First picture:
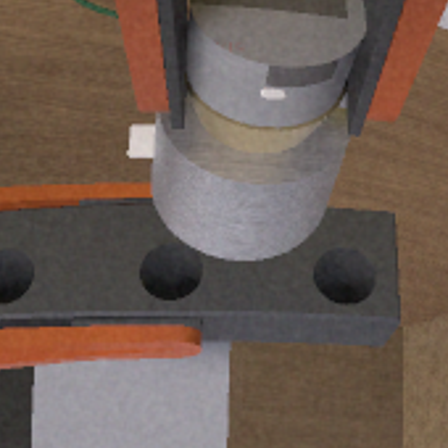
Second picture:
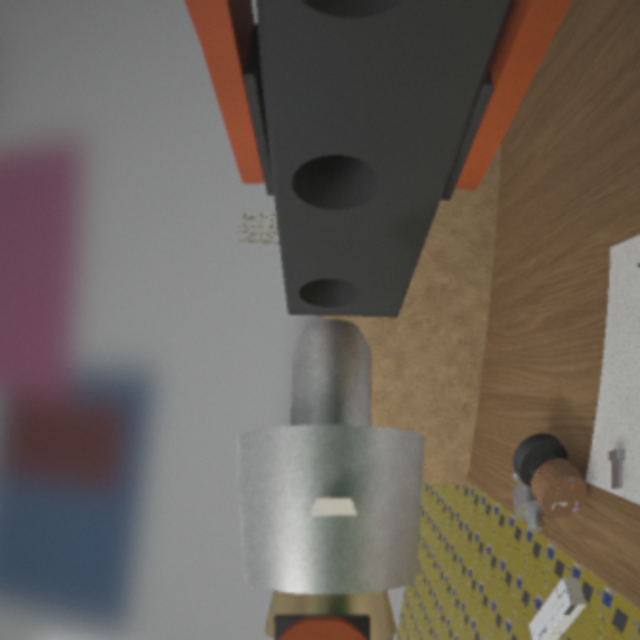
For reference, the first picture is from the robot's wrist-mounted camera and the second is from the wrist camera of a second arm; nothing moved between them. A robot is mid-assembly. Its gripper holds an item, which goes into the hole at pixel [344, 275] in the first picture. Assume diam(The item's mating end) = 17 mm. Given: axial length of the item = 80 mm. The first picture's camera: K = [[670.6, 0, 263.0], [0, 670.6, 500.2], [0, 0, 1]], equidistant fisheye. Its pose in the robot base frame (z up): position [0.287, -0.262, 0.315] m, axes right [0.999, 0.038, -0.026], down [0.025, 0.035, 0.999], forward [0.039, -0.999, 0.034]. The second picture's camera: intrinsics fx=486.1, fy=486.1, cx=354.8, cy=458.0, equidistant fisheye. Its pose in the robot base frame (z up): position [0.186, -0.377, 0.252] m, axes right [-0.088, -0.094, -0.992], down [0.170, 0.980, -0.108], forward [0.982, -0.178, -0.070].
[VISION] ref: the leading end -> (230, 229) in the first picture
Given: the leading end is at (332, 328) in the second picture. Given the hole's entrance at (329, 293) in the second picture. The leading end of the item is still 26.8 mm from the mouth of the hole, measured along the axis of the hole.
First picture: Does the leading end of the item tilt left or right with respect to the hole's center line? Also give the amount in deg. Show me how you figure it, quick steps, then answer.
Leading end at (230, 229)
50 mm back along its center line: (255, 114)
If it were straight, that would be at (233, 112)
The difference has a component of 21.4 px right
At about 5.4 px/mm, that's 21.4 / 5.4 = 4.0 mm
Its back end leans asin(4.0 / 50) = 5° that way, so its leading end points left
=> Left, 5°
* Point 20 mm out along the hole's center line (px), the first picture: (357, 247)
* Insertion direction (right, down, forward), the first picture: [-0.05, 0.07, 1.00]
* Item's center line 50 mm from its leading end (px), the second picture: (330, 562)
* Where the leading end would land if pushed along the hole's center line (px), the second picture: (333, 229)
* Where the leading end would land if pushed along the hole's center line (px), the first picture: (230, 270)

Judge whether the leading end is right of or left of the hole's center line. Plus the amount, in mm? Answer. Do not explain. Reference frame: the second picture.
Right, 0.9 mm

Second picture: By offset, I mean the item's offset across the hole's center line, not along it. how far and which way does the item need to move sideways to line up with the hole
0.9 mm left
